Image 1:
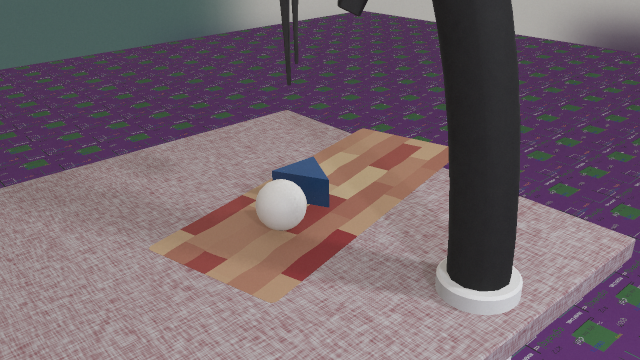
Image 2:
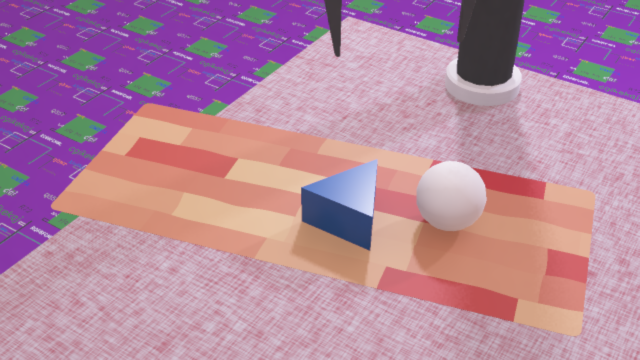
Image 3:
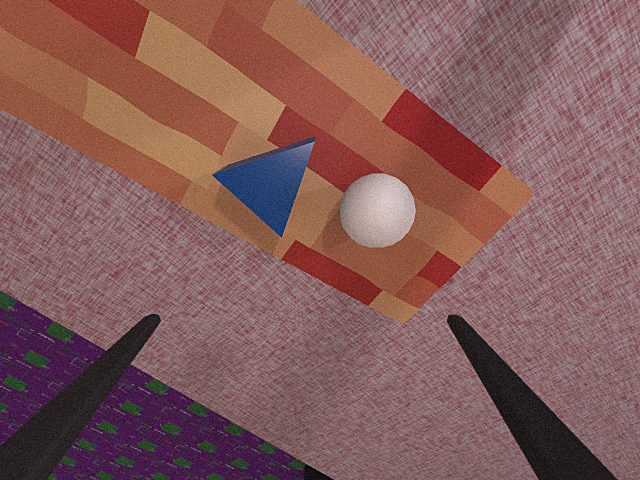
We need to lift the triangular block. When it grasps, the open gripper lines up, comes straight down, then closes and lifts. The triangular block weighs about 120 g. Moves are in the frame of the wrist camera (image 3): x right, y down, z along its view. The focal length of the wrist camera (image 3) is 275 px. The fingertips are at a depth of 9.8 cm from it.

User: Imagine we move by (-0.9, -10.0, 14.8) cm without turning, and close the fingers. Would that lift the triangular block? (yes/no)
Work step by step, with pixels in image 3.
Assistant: Open fingertips: (246, 159) and (360, 159)
Their height above the table: 1.2 cm
Way in: a finger hits the triangular block at (234, 167).
Answer: no

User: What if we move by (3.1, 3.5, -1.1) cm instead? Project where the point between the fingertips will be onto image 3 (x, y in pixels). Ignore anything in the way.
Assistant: (401, 439)

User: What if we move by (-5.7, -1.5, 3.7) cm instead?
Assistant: (192, 265)

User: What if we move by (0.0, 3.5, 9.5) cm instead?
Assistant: (311, 329)

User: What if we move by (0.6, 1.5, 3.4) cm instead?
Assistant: (321, 330)

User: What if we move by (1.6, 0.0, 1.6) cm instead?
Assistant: (345, 307)

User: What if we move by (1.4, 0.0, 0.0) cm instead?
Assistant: (343, 318)

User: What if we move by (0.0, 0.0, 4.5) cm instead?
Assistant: (308, 293)

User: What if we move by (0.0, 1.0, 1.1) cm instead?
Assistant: (305, 335)
